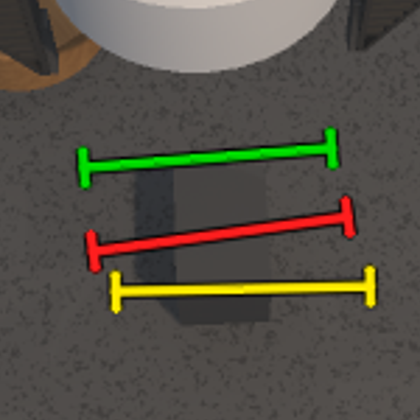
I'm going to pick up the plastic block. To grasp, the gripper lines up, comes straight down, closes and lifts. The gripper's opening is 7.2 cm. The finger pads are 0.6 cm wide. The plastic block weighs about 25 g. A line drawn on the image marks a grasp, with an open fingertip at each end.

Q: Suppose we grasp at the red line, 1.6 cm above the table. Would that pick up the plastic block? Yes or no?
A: Yes
